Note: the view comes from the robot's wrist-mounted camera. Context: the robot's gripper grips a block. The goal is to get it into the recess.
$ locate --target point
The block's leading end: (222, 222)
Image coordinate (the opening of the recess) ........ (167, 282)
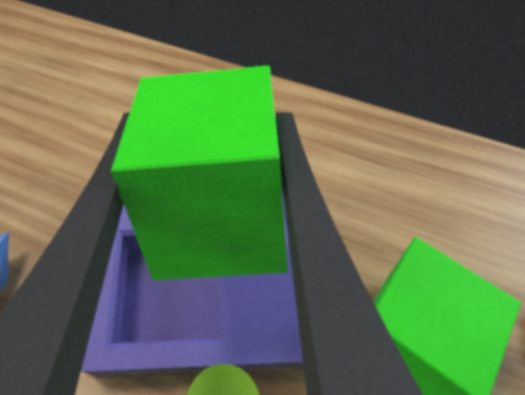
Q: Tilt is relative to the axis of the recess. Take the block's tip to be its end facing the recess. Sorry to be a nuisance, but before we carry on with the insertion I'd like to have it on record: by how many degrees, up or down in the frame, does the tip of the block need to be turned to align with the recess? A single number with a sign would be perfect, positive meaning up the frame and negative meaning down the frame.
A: +19°

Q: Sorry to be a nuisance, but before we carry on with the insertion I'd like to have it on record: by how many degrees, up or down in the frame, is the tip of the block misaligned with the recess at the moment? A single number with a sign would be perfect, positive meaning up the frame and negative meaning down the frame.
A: -19°

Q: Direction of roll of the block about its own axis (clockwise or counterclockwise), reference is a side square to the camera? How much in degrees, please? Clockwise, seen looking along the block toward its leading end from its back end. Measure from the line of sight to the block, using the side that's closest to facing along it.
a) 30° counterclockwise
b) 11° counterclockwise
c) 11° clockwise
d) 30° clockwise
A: c

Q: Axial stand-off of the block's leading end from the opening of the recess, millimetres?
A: Unclear when looking along the axis: about 43 to 65 mm. A side view would help.
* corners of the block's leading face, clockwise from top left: (171, 183), (276, 175), (286, 272), (155, 279)

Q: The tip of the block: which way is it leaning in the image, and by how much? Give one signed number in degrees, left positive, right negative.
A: -8°

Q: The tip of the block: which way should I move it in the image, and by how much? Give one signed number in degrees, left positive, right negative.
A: 8°

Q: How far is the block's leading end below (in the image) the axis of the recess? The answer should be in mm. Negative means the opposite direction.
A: -7.7

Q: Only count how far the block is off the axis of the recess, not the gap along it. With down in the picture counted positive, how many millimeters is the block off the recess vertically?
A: -7.7 mm

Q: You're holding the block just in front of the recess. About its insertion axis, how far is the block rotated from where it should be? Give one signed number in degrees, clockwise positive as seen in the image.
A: +2°

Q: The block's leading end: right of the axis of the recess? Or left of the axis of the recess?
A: right

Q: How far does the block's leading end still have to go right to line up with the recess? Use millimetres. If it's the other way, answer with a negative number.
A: -22.4
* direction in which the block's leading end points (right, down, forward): [0.12, 0.81, 0.58]
